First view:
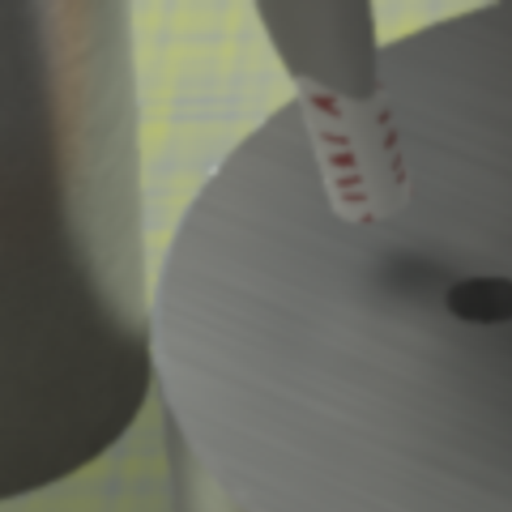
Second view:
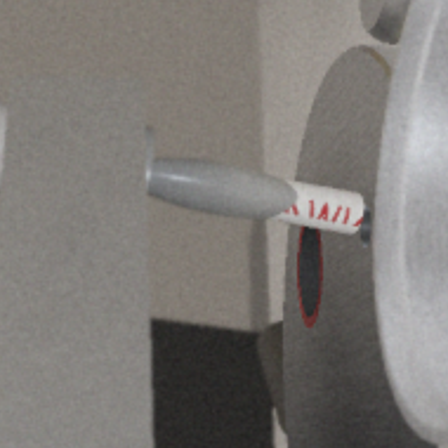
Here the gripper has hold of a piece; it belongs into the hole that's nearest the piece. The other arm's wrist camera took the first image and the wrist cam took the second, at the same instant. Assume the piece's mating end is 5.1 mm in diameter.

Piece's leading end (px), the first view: (373, 200)
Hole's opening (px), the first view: (487, 299)
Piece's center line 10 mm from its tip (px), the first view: (331, 62)
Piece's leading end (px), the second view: (355, 213)
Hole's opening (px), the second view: (365, 226)
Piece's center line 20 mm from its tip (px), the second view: (193, 183)
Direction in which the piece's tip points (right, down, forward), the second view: [0.98, 0.18, 0.07]
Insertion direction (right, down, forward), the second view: [1.00, 0.03, -0.03]
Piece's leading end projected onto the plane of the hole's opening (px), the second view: (386, 214)
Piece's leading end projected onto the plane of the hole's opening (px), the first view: (377, 249)
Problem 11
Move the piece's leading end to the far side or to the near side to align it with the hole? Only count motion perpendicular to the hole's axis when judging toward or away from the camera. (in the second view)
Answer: Far side
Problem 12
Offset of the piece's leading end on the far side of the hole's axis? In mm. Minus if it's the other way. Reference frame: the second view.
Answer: -9.1
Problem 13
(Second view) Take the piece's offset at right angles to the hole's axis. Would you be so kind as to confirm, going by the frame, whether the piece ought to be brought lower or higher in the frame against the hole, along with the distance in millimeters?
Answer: Lower, 1.5 mm
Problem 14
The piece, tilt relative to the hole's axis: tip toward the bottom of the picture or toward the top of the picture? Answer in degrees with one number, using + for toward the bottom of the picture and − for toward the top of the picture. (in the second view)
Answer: 9
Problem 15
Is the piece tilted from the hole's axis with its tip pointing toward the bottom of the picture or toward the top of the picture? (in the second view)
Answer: Down
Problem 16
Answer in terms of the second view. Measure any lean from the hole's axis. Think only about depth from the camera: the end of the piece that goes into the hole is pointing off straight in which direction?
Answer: Away from the camera
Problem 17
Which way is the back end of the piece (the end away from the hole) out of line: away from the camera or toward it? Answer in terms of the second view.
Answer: Toward it
